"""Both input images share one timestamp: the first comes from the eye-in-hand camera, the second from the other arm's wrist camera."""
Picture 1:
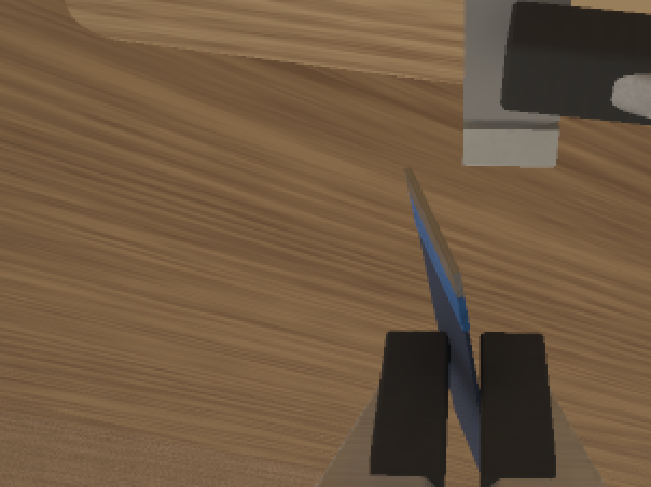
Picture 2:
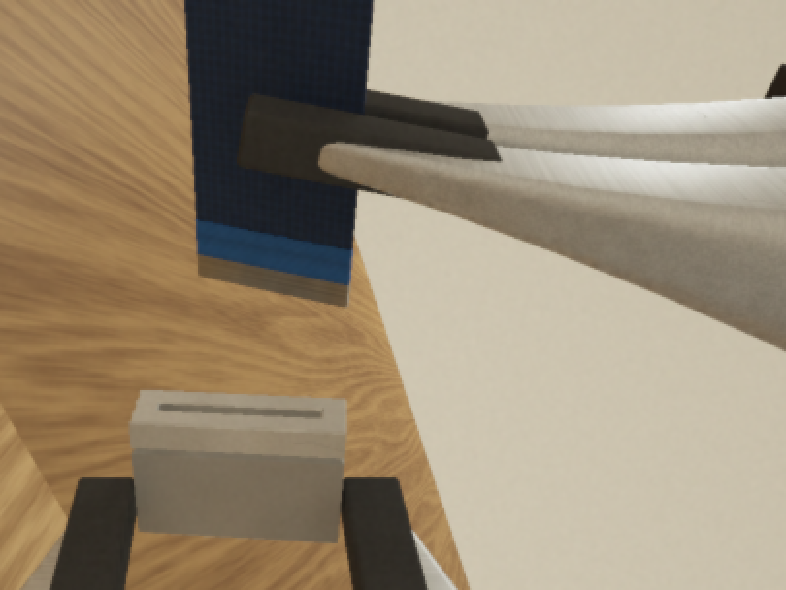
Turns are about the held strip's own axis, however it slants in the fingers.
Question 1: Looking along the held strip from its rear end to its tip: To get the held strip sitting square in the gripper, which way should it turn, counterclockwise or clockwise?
counterclockwise
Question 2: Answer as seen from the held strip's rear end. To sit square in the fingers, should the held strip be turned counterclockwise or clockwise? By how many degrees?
counterclockwise, 17.3°
